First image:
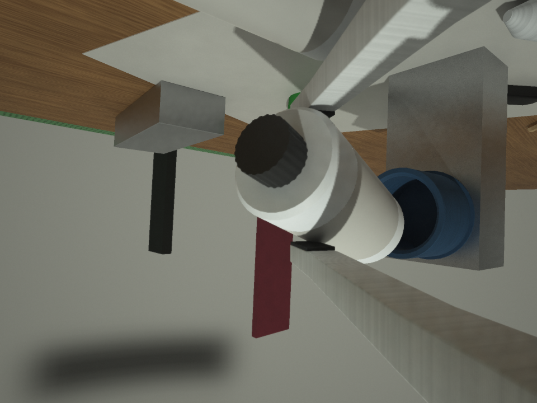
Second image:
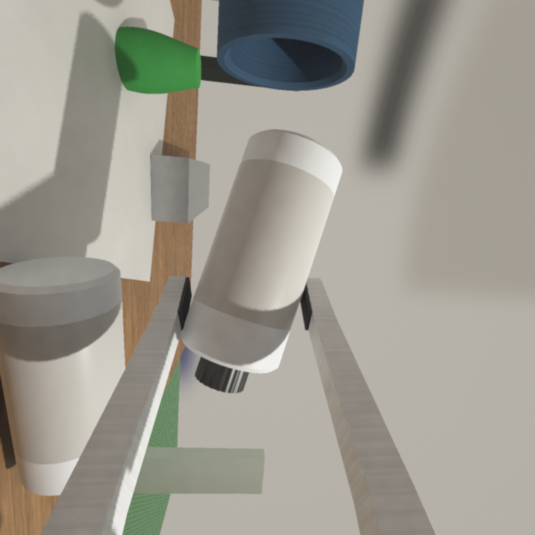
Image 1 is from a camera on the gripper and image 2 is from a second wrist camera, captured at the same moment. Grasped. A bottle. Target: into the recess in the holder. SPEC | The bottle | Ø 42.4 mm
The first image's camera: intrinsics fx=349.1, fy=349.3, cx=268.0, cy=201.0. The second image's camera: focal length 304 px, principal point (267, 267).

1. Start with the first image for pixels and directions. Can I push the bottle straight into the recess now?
Not yet. Tilt the bottle's rear end 15° down in the image and 16° away from the camera, pivoting on its leading end. Shift the bottle 7.8 mm up in the image. Then slide it straight in.
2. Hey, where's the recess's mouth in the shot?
(398, 212)
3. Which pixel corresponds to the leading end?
(364, 225)
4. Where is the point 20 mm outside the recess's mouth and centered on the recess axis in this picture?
(378, 211)
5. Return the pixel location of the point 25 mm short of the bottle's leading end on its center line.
(347, 212)
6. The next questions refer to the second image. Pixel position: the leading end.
(295, 155)
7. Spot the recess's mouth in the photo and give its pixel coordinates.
(285, 68)
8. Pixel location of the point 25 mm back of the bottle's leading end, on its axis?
(277, 209)
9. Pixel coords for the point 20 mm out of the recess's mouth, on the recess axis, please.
(280, 121)
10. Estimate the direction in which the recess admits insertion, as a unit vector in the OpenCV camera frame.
[0.08, -0.97, -0.24]
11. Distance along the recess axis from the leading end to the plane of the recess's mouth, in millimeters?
32.8 mm
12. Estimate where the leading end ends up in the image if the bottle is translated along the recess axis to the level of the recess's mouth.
(304, 70)
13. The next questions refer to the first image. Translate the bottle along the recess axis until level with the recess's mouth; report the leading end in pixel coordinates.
(397, 225)
